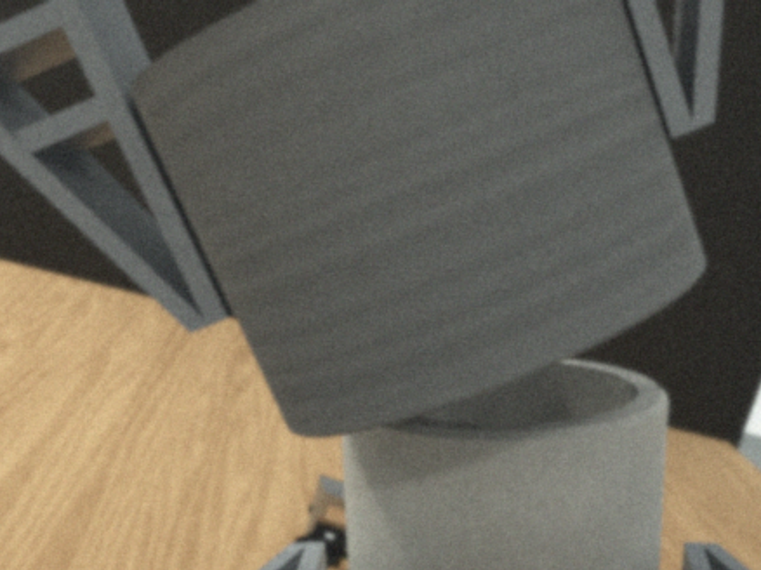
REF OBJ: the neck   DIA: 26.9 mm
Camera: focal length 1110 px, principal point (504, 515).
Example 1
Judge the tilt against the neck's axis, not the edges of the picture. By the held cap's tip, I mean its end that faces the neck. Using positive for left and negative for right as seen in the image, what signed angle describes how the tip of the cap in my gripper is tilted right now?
-21°
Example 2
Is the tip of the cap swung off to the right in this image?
Yes.
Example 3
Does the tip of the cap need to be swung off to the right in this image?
No.
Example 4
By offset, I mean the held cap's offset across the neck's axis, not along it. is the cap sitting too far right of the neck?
no
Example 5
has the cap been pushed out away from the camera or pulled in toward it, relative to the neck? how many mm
pulled in toward the camera, 10.2 mm
